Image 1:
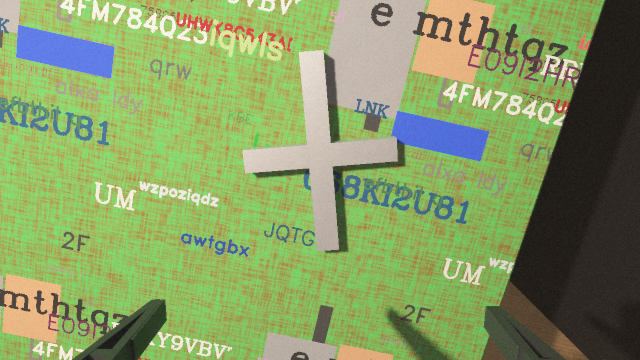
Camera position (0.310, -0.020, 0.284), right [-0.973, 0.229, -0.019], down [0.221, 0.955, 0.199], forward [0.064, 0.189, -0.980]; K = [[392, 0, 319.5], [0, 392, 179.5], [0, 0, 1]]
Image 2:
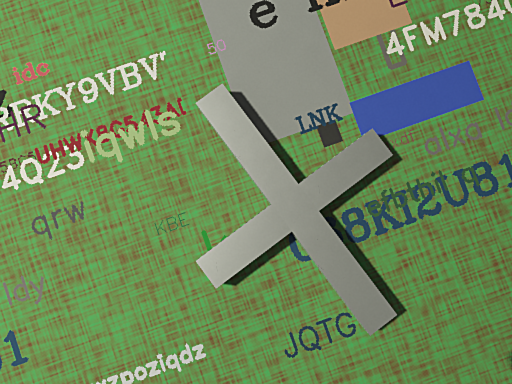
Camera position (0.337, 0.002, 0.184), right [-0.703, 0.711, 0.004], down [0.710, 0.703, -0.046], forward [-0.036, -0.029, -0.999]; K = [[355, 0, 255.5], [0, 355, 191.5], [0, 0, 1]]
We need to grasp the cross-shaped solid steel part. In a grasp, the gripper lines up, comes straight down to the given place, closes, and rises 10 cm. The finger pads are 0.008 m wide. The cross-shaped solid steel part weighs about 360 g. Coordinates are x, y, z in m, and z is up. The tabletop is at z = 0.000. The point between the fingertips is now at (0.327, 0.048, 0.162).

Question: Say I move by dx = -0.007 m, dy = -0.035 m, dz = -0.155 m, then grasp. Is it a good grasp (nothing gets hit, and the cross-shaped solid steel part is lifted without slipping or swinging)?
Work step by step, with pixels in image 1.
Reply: Open fingertips: (248, 149) and (400, 151)
Their height above the table: 0.007 m
Way in: a finger hits the cross-shaped solid steel part at (245, 155).
Answer: No
